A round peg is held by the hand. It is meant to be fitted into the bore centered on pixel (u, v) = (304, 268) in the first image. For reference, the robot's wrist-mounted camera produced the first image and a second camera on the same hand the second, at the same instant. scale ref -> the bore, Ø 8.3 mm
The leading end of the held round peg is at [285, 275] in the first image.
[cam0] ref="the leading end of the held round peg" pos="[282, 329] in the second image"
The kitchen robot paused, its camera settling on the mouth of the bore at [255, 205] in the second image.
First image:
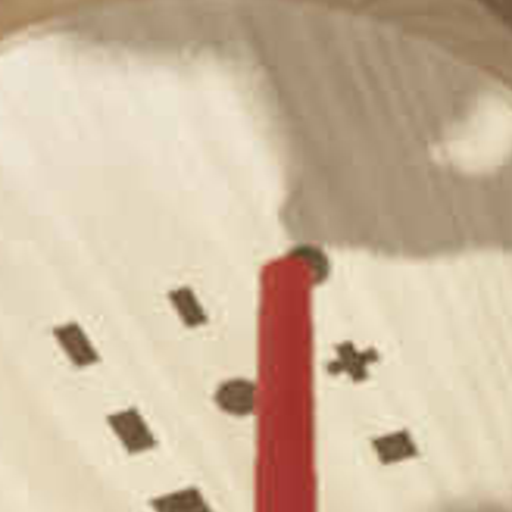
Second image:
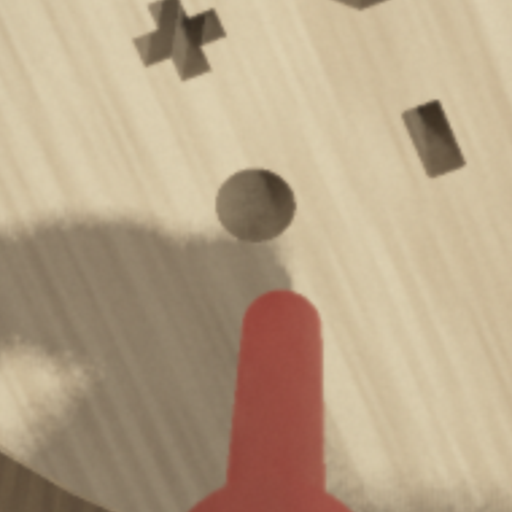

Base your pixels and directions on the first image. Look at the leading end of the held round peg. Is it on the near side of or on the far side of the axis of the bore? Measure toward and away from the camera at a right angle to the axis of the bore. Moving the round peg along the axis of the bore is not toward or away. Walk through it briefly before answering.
The first image: tip at [285, 275], bore at [304, 268]
The second image: tip at [282, 329], bore at [255, 205]
Let g be the gap along the axis, d the offset away from the first image's camera, and s the offset to the right in the first image
s ≈ -2.8 mm
In the first image it looks 1.0 mm out along the axis: 0.58 g + 0.82 d + 0.01 s = 1.0
In the second image it looks 11.8 mm out along the axis: 0.43 g - 0.9 d + 0.04 s = 11.8
Solving: g = 12.2 mm, d = -7.4 mm
So: Near side

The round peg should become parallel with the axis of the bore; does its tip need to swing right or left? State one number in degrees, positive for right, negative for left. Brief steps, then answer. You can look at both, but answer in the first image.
Tip at [285, 275]
30 mm back along its center line: [285, 449]
If it were straight, that would be at [284, 417]
The difference has a component of 1.2 px right
At about 8.09 px/mm, that's 1.2 / 8.09 = 0.1 mm
Its tail end leans asin(0.1 / 30) = 0° that way
So: 0

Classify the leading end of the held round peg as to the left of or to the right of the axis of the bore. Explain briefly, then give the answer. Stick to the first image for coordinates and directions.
Tip at [285, 275], bore at [304, 268]
Gap along the axis ≈ 12.2 mm
Pushed straight in, it lands at [285, 227]
Its miss has a component of 18.8 px left
Scale that way ≈ 6.65 px/mm
Offset = 18.8 / 6.65 = 2.8 mm
So: Left

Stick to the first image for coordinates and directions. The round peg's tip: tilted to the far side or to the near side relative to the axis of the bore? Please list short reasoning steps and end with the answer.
If it were straight, the round peg would be seen about 35° from end-on
It's seen about 47° from end-on
Its tail end leans 47 - 35 = 12° to the far side, so its tip points to the near side
So: Near side
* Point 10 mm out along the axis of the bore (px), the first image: [305, 307]
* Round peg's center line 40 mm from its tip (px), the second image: [275, 485]
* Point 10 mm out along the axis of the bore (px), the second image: [253, 249]
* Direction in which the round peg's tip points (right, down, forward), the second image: [0.04, -0.07, 1.00]
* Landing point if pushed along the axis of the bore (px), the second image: [283, 270]

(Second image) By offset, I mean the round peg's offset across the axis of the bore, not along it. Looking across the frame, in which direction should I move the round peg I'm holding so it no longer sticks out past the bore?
To the left.

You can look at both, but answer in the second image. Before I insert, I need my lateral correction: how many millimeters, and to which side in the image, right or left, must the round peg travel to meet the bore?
3.0 mm, left
